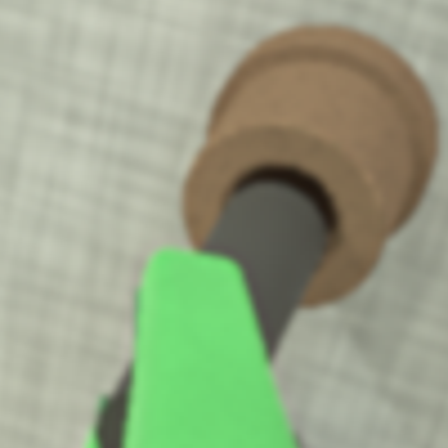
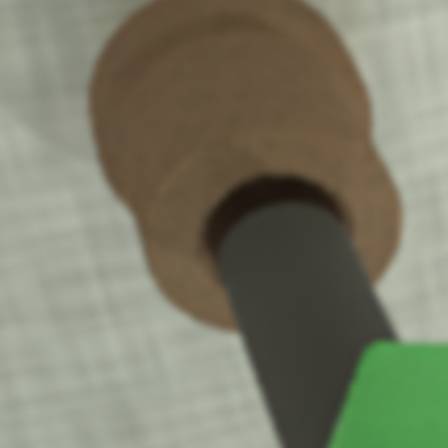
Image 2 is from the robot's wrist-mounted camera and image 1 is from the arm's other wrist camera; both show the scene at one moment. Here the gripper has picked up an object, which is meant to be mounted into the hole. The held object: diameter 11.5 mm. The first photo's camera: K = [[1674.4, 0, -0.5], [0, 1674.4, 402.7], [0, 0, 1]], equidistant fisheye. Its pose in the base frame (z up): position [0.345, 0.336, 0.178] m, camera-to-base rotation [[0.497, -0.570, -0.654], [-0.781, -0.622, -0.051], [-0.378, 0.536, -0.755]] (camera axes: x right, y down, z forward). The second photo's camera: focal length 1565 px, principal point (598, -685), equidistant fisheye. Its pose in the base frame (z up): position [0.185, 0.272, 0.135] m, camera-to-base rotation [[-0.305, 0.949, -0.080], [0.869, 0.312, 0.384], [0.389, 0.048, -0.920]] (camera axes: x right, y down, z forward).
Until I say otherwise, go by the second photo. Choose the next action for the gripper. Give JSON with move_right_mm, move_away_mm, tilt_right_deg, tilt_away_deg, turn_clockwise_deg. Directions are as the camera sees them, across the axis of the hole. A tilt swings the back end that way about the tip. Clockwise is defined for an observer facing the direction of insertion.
{"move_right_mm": -0.1, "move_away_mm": 0.0, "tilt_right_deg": 0, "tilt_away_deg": 0, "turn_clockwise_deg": 0}
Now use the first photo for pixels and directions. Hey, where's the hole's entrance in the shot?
(281, 219)
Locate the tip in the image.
(273, 233)
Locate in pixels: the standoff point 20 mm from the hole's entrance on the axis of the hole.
(231, 312)
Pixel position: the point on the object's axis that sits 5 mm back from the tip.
(261, 255)
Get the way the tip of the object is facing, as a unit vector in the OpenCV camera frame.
[0.38, -0.54, 0.75]
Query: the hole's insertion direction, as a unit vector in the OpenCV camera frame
[0.38, -0.54, 0.75]
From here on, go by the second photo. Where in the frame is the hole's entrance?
(276, 237)
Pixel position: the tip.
(285, 258)
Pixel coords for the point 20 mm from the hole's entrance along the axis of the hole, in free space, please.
(336, 383)
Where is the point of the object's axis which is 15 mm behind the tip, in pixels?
(331, 369)
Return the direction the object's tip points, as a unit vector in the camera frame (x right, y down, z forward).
[-0.39, -0.05, 0.92]
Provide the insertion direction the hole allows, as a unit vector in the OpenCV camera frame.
[-0.39, -0.05, 0.92]
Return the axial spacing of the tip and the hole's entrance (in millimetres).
3.2 mm
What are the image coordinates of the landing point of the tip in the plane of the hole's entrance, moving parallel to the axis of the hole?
(277, 237)
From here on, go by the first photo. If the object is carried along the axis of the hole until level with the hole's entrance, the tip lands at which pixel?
(280, 219)
